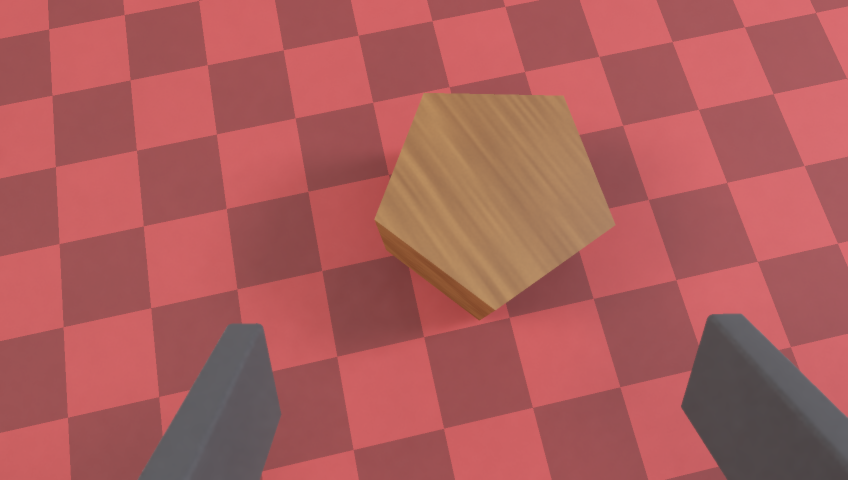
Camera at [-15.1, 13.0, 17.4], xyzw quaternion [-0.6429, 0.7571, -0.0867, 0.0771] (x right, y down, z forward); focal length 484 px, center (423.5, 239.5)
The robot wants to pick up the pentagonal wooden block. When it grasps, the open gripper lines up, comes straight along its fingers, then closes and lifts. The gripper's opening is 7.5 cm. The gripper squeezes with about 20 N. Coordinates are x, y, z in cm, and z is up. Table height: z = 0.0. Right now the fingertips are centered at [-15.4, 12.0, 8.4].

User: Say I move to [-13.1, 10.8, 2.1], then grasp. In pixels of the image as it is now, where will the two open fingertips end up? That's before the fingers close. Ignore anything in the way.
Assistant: [368, 280] and [602, 276]

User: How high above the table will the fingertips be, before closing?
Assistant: 2.1 cm

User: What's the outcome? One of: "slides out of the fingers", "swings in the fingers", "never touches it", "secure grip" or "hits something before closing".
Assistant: slides out of the fingers
